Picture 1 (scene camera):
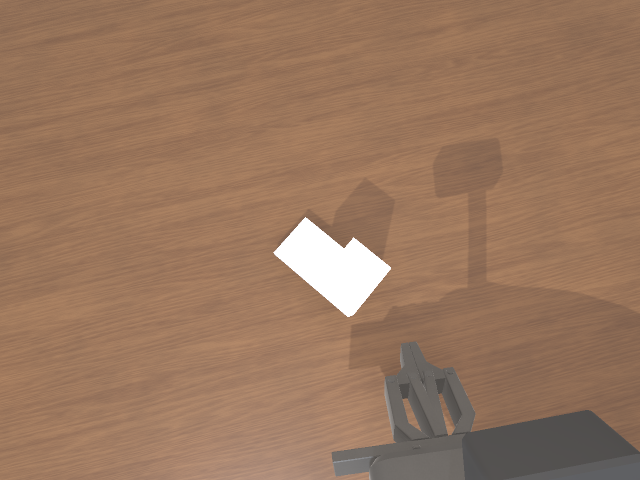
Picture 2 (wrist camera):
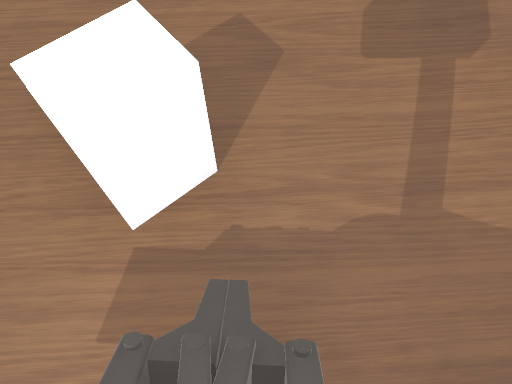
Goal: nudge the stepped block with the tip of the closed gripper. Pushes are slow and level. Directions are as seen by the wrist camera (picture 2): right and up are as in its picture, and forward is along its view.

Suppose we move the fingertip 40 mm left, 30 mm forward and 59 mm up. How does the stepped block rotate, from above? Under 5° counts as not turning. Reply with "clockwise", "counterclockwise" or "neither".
neither

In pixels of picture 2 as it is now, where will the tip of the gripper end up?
[130, 132]

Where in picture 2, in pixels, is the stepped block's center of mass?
[125, 122]
